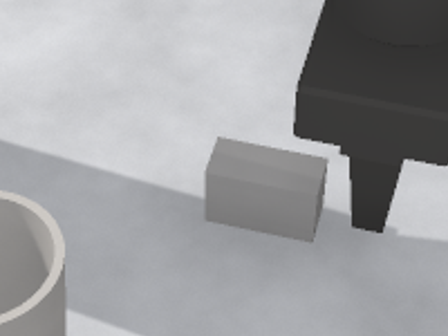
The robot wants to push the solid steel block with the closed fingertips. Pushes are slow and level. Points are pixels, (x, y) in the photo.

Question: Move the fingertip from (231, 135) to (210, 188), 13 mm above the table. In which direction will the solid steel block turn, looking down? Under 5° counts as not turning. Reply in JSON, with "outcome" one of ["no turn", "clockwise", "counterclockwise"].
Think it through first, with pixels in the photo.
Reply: In the photo, it goes mostly down.
The center of mass is at (265, 190). Projected to the push's height, it's at (265, 195).
The push's line passes left of the center of mass.
Pushing down, left of the center of mass, turns it counterclockwise.
Answer: {"outcome": "counterclockwise"}
